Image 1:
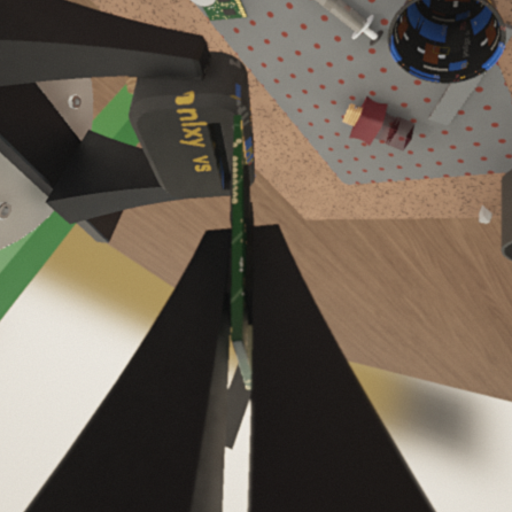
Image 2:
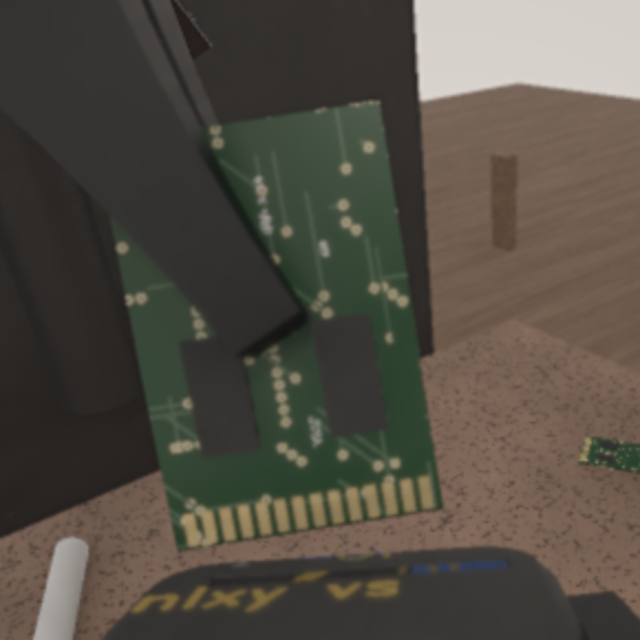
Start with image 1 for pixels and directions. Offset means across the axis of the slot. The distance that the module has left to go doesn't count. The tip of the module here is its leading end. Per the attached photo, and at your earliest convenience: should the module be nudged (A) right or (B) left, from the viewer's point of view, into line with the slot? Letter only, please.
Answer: B
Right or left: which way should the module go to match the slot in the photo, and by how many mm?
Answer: Left, 5.1 mm
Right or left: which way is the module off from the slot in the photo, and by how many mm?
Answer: Right, 5.1 mm
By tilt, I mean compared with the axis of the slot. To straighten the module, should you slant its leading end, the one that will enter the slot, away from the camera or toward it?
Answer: toward
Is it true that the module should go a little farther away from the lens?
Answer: Yes
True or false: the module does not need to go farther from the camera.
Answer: False
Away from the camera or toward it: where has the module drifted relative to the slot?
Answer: Toward it
